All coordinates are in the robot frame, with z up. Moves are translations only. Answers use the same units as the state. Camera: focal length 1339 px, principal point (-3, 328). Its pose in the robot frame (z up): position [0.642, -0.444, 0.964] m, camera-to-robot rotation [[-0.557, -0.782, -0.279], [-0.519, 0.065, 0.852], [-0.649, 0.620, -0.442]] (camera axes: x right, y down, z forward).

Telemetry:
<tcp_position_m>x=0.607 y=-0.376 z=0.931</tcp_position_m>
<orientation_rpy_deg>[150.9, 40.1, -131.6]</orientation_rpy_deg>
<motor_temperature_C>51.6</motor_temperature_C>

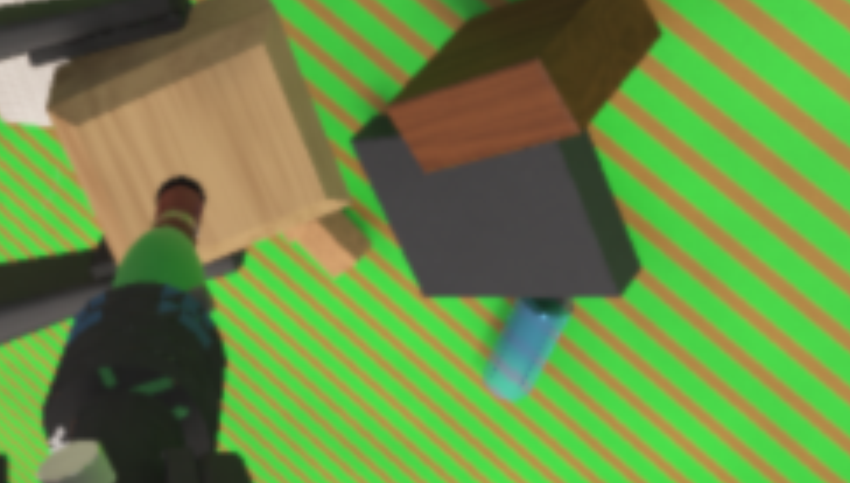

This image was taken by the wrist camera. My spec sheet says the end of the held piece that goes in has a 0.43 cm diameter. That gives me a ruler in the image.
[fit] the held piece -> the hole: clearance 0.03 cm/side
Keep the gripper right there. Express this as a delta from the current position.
x=0.000 y=0.000 z=0.000
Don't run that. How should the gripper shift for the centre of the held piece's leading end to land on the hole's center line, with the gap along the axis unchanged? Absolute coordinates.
x=0.604 y=-0.375 z=0.932
